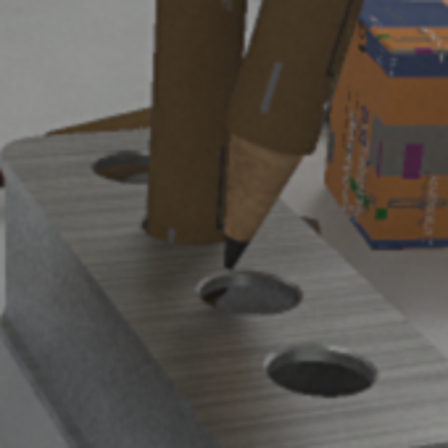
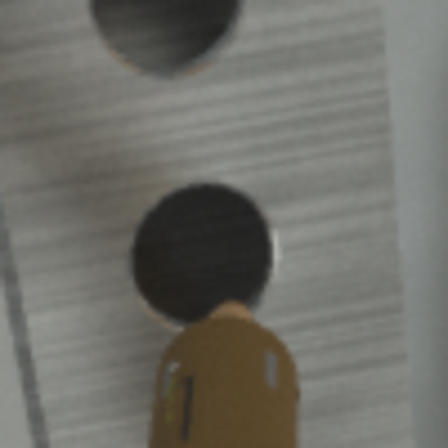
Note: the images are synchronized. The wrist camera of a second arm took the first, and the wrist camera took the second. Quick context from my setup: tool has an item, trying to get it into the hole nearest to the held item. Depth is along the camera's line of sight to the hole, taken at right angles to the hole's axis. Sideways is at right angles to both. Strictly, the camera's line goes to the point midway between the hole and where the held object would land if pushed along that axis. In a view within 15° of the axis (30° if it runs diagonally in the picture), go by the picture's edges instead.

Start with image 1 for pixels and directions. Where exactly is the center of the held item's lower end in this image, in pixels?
(228, 267)

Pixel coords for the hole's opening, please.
(250, 292)

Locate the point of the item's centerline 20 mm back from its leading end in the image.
(269, 138)

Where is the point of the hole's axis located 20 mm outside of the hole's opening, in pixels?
(259, 160)

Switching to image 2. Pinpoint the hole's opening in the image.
(204, 260)

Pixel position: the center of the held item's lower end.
(233, 302)

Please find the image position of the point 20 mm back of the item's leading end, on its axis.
(227, 384)

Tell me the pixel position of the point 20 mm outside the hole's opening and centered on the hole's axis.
(246, 338)

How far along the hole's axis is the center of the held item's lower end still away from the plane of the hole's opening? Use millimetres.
2.4 mm

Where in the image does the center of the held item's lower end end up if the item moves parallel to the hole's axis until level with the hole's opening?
(228, 293)

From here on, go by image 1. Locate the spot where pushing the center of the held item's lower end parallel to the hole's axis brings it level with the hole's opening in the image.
(227, 282)

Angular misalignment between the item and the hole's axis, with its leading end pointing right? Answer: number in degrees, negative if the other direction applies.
-13

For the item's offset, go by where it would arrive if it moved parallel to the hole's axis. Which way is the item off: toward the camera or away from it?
Away from the camera, 2.6 mm.

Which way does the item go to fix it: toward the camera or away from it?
Toward the camera, 2.6 mm.

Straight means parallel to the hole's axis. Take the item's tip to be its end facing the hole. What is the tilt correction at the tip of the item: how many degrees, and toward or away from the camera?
4° away from the camera

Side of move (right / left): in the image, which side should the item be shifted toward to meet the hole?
Right

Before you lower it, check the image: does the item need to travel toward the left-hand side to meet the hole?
No

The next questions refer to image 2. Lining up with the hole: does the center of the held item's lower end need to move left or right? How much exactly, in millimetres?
0.5 mm left

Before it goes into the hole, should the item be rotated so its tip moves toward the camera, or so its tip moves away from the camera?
It should be rotated so its tip moves toward the camera.

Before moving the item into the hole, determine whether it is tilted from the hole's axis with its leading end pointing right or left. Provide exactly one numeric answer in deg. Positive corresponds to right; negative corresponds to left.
12

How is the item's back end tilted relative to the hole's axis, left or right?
left
